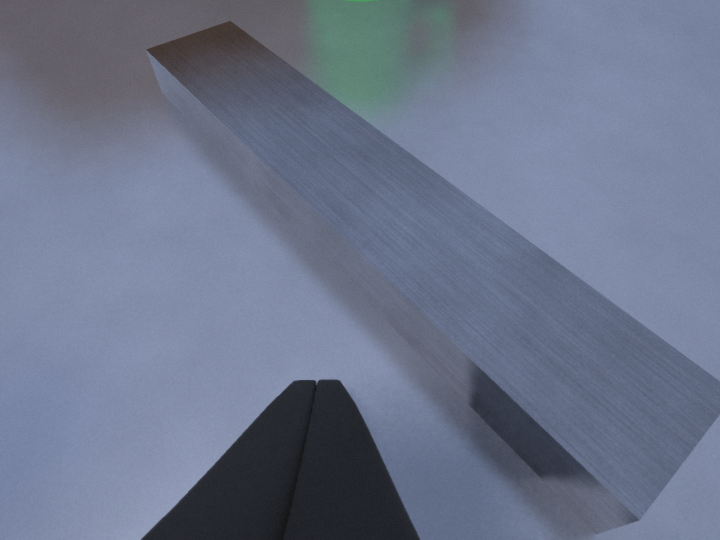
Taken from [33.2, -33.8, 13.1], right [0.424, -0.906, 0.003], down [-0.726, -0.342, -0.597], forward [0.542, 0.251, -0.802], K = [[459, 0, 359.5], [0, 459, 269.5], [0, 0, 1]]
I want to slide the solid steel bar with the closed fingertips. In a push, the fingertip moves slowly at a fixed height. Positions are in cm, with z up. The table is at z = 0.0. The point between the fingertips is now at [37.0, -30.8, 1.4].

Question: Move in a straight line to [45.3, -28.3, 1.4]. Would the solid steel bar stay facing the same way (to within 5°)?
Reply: No.

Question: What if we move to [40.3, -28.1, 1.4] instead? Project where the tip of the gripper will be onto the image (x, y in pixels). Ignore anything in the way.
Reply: [292, 264]

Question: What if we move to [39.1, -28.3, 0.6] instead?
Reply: [281, 310]

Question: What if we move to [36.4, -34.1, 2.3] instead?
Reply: [429, 455]

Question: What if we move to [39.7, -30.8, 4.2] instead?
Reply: [359, 251]
